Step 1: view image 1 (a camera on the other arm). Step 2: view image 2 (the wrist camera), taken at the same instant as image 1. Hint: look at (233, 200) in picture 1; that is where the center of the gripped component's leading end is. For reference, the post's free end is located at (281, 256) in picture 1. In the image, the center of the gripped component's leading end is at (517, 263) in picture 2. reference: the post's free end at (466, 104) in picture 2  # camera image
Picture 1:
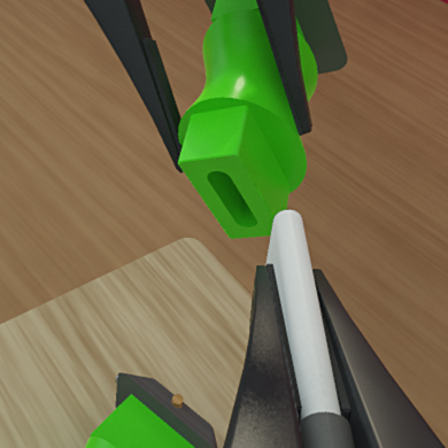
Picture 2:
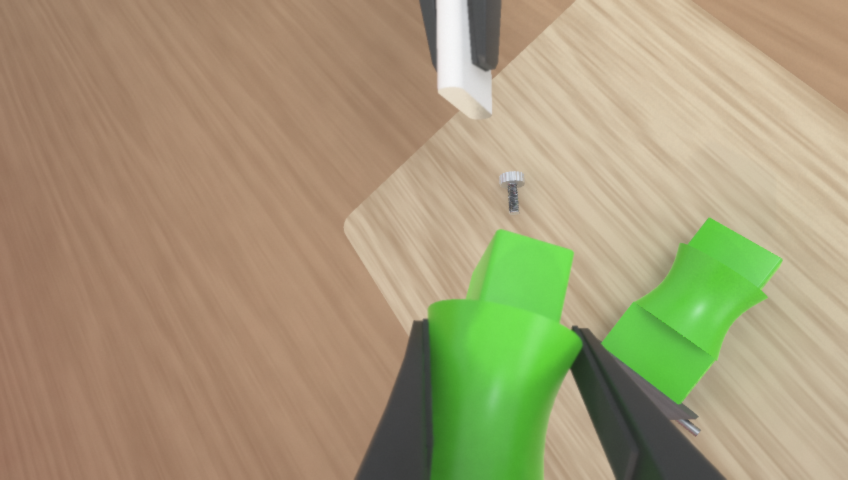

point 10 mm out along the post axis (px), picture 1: (276, 226)
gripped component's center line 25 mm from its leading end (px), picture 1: (247, 128)
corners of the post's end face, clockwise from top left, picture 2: (433, 89), (459, 85), (494, 117), (472, 120)
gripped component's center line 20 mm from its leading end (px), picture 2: (497, 348)
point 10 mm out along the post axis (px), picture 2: (467, 148)
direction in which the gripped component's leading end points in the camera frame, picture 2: [0.28, -0.90, 0.33]
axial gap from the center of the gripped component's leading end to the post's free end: 3.48 cm
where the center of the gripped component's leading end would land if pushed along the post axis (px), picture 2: (513, 114)
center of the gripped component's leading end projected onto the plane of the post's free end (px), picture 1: (238, 296)
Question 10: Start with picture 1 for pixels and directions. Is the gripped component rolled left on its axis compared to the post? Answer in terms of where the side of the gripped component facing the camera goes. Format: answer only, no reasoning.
yes
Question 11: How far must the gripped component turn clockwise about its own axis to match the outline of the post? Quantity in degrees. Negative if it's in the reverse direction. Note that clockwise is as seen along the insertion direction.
-27
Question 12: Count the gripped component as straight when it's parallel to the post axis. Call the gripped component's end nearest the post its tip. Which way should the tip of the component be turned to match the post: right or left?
Right
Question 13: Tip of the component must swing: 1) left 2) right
2
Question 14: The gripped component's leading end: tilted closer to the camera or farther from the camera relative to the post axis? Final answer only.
farther
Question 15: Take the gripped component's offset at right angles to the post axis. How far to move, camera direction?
9.8 mm toward the camera.
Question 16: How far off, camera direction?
9.8 mm too far from the camera.
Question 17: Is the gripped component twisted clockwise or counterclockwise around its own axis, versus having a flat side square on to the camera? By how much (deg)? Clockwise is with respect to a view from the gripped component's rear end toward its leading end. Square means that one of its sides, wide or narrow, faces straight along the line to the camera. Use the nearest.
29° clockwise
